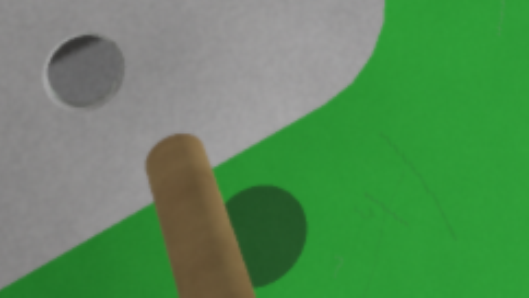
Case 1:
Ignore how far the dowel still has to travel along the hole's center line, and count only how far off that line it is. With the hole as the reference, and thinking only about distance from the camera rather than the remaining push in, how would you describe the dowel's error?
Further from the camera than the target
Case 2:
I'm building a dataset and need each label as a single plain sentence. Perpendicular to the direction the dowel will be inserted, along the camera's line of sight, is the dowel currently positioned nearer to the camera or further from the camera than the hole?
It is positioned further from the camera.
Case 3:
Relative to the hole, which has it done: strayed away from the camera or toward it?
away
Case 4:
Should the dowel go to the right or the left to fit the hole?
It should go to the left.
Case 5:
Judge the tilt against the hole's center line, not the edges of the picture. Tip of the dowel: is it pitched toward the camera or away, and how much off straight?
Toward, 20°
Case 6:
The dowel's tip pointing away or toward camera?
toward
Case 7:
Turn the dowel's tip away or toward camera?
away
